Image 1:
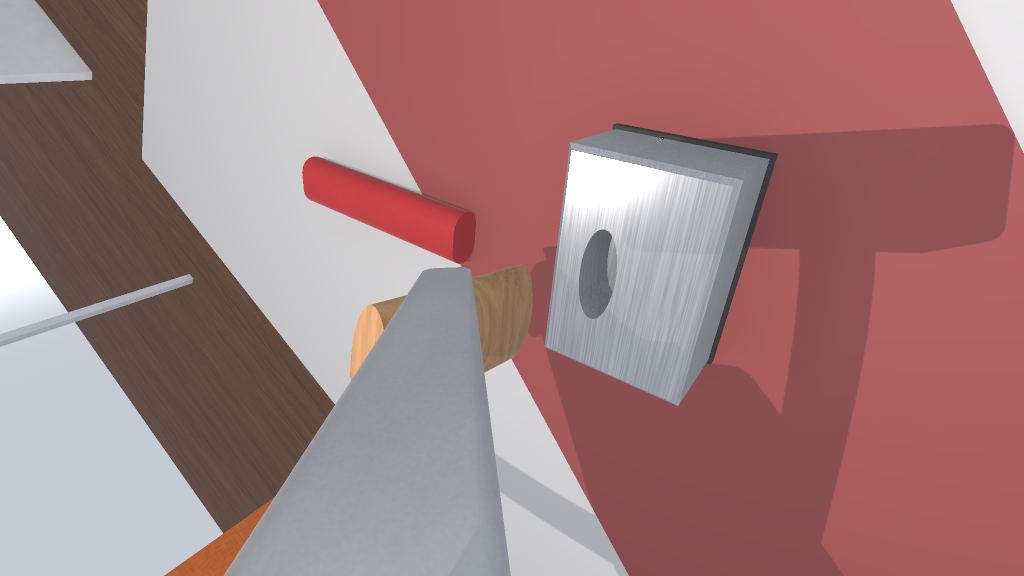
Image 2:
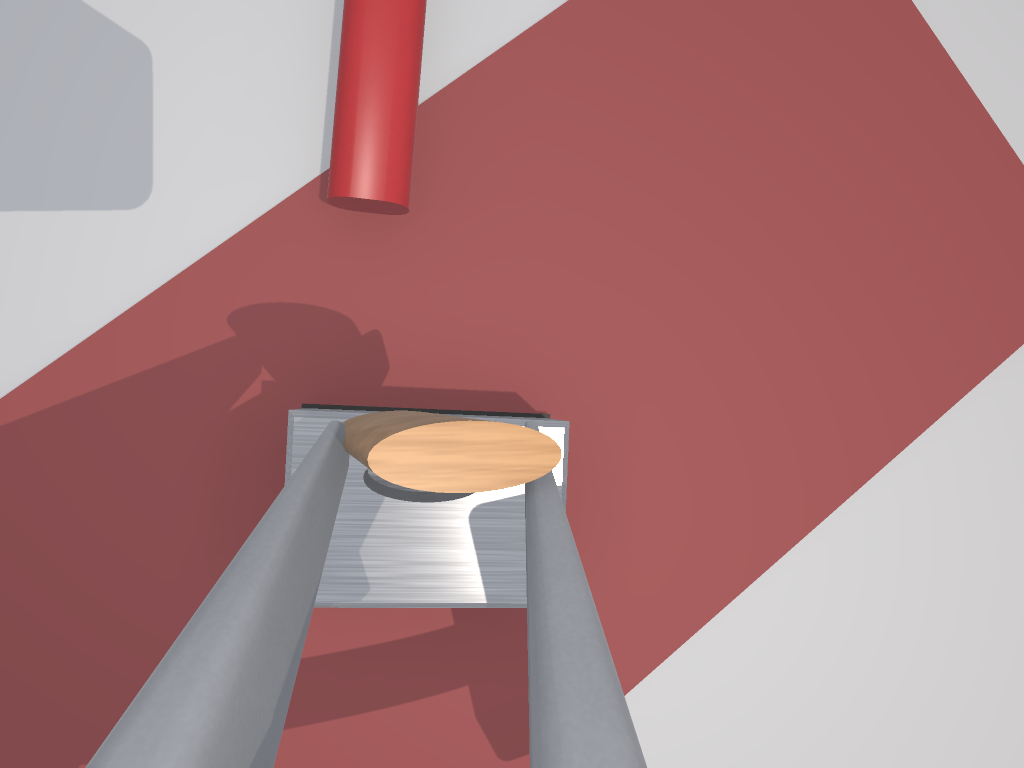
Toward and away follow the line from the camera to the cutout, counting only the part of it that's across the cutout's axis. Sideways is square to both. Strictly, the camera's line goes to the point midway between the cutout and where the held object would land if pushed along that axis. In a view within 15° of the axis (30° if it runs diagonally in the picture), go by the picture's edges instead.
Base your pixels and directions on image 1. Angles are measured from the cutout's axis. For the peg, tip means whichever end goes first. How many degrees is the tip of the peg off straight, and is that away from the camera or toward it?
8°, away from the camera
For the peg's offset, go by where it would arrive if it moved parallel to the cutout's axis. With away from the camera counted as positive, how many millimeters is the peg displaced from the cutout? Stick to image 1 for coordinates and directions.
14.1 mm
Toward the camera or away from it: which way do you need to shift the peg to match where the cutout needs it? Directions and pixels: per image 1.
Toward
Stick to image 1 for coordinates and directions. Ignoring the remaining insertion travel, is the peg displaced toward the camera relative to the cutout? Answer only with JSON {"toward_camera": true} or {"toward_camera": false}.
{"toward_camera": false}
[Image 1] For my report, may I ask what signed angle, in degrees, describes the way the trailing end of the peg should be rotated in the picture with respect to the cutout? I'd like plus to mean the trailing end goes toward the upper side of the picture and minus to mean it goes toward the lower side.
-7°
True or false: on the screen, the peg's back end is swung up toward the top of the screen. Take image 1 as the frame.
True
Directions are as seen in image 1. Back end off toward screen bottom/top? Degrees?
Toward screen top, 7°
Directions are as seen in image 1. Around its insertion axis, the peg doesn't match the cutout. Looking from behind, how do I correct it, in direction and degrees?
Clockwise by 3°
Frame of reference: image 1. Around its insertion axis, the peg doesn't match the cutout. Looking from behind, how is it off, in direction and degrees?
Counter-clockwise by 3°
